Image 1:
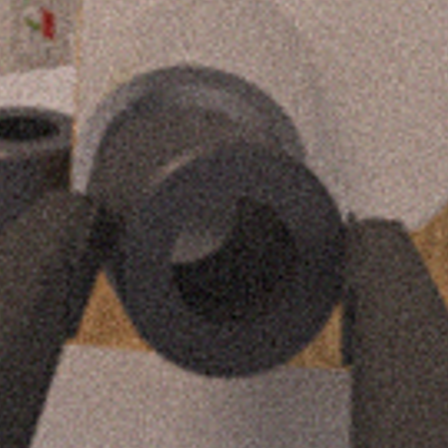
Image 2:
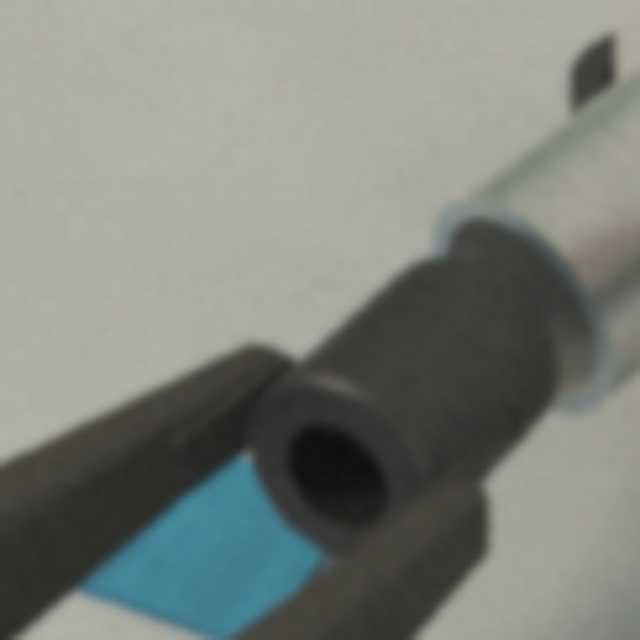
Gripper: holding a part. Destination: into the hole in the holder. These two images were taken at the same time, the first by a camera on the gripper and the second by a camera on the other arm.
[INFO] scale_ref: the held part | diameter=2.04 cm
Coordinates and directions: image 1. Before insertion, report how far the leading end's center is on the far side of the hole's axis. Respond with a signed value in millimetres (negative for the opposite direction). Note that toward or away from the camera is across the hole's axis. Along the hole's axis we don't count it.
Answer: 0.0

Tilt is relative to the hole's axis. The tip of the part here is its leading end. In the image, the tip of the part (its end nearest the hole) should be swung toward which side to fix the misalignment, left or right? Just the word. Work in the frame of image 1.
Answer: right

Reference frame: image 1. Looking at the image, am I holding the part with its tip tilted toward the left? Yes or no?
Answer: Yes

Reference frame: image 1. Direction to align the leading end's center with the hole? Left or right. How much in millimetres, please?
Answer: 0.0 mm

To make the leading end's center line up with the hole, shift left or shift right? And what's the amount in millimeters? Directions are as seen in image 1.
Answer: 0.0 mm

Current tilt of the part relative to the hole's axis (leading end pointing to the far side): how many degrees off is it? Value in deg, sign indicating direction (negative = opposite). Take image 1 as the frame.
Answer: 15
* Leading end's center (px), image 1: (183, 207)
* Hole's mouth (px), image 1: (190, 179)
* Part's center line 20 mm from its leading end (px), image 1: (223, 249)
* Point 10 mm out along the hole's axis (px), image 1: (180, 216)
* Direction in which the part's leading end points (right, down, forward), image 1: [-0.19, -0.02, 0.98]
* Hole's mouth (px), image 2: (520, 308)
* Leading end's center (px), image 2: (468, 349)
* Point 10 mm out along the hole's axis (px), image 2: (451, 361)
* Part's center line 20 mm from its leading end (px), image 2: (364, 449)
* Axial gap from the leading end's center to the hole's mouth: 7.6 mm
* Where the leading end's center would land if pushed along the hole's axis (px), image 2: (520, 308)
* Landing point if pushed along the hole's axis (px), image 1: (191, 180)
